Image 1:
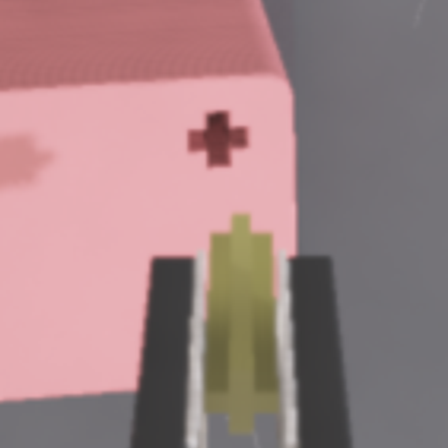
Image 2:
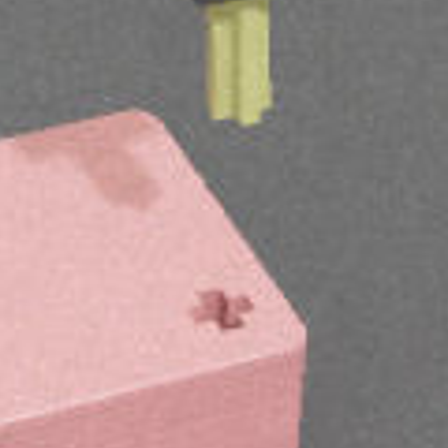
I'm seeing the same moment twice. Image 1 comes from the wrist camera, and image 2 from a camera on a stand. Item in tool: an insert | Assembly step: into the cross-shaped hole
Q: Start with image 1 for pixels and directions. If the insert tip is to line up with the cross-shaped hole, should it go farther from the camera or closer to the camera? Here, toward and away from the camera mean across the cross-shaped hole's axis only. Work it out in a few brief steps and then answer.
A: Image 1: tip at [241, 241], cross-shaped hole at [218, 139]
Image 2: tip at [239, 109], cross-shaped hole at [221, 309]
Let g be the gap along the axis, d the offset away from image 1's camera, and s the offset to the right in image 1
s ≈ 0.2 mm
In image 1 it looks 13.0 mm out along the axis: 0.4 g + 0.92 d = 13.0
In image 2 it looks 26.7 mm out along the axis: 0.77 g - 0.37 d - 0.52 s = 26.7
Solving: g = 34.4 mm, d = -0.8 mm
Answer: Farther

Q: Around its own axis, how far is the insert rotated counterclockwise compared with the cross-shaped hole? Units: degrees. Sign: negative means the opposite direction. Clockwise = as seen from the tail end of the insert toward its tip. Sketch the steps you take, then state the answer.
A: Across its tip, its midline runs from [209, 241] to [273, 241]
Matched to the cross-shaped hole, that would run from [209, 242] to [273, 240]
So it's rolled about 2° clockwise
Answer: -2

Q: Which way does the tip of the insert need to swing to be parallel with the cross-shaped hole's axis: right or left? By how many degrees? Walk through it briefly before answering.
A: Tip at [241, 241]
30 mm back along its center line: [241, 376]
If it were straight, that would be at [268, 368]
The difference has a component of 28.1 px left
At about 9.42 px/mm, that's 28.1 / 9.42 = 3.0 mm
Its tail end leans asin(3.0 / 30) = 6° that way, so its tip points right
Answer: 6 degrees left
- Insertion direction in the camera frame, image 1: [-0.10, -0.35, 0.93]
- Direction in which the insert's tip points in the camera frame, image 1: [0.00, -0.38, 0.93]
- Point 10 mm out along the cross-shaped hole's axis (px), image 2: [224, 253]
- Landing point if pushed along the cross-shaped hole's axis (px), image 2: [227, 308]
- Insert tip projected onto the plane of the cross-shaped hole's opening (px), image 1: [218, 133]

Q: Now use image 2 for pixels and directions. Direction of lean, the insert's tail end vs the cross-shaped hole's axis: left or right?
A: Left
